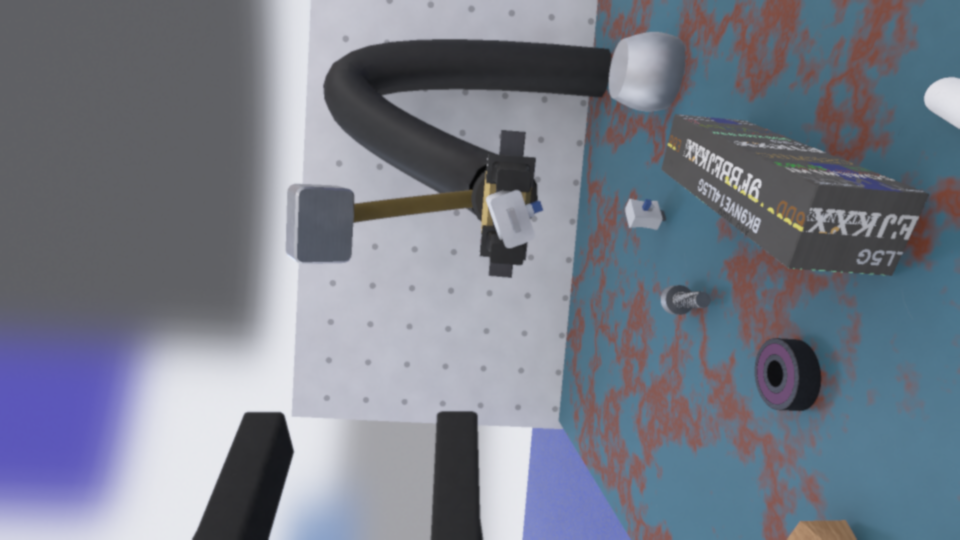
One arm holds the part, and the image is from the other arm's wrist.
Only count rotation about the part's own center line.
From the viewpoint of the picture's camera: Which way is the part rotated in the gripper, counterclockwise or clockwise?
counterclockwise
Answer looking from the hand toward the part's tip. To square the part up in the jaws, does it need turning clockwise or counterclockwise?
counterclockwise
